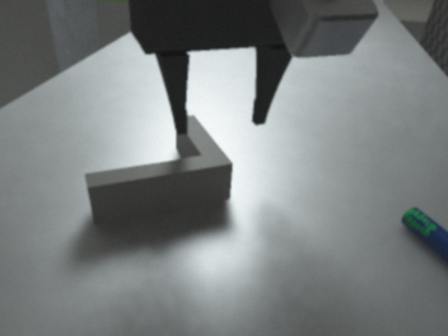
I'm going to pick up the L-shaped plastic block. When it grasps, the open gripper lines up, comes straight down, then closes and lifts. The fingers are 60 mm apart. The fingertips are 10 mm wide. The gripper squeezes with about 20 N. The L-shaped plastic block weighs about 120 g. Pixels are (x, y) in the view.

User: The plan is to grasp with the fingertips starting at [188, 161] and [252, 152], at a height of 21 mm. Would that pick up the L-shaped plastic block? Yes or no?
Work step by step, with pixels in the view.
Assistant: Way in: clear.
The fingers overlap it by 14 mm from their tips.
Width at the pads: 19 mm
Once gripped, the pads press on it head-on.
Weight: about 120 g
Center of mass: [177, 170], 29 mm horizontally from the middle of where it's gripped
The pads can hold that.
Answer: Yes
